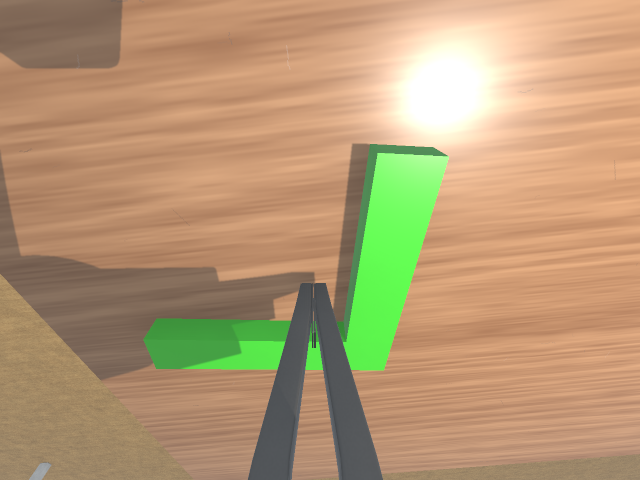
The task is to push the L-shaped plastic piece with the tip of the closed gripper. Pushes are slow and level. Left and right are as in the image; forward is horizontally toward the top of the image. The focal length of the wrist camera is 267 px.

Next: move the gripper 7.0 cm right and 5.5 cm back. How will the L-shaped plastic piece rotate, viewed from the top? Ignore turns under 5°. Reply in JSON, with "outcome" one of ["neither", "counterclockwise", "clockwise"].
{"outcome": "clockwise"}

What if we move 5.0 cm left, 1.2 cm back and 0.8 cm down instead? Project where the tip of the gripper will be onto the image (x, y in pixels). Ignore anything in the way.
[231, 298]
